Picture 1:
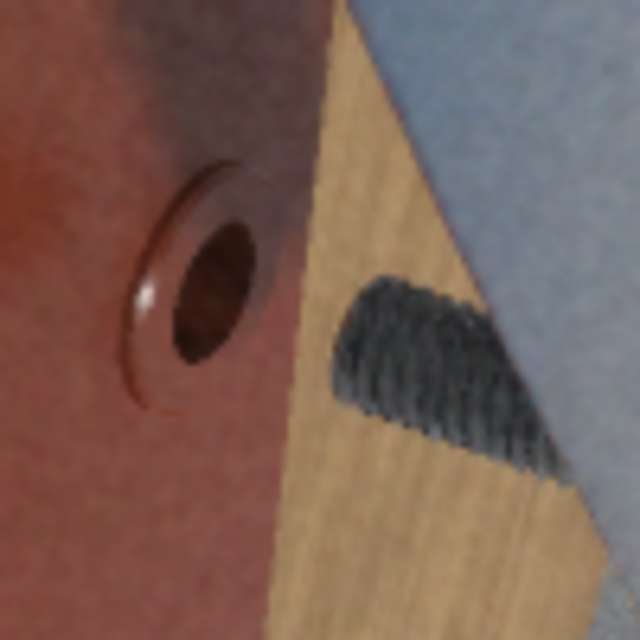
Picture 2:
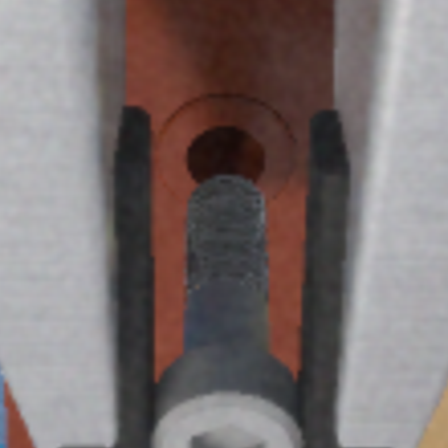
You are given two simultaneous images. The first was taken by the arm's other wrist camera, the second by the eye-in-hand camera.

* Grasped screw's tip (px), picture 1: (363, 338)
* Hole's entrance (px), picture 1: (215, 293)
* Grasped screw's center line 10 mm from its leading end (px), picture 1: (530, 399)
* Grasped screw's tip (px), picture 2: (226, 206)
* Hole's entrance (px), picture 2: (225, 160)
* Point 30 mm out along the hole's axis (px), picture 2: (226, 351)
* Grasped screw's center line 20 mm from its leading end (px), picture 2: (226, 338)
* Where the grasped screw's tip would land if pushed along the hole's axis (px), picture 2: (226, 155)
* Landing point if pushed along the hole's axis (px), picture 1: (215, 283)
